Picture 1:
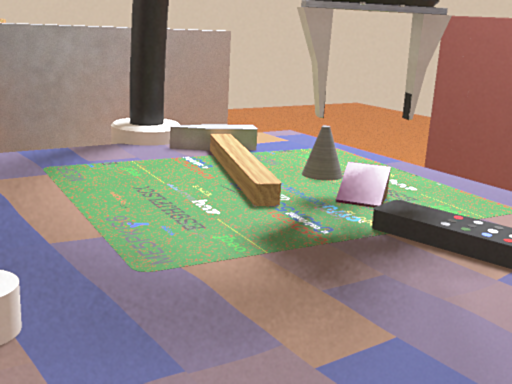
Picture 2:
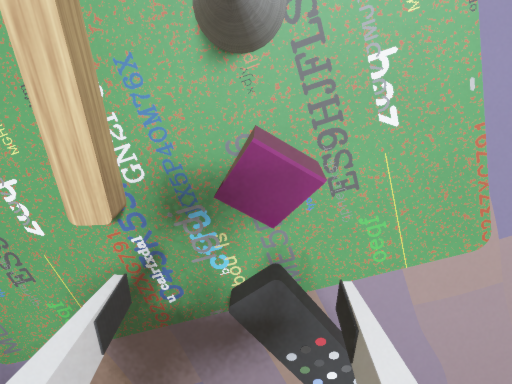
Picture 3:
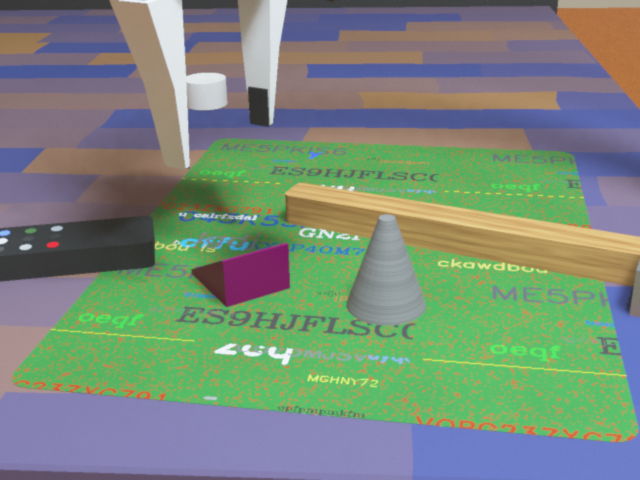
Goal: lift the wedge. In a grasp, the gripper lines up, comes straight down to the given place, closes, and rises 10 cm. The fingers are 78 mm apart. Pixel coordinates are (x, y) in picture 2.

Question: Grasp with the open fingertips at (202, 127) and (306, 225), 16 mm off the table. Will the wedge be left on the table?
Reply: No.
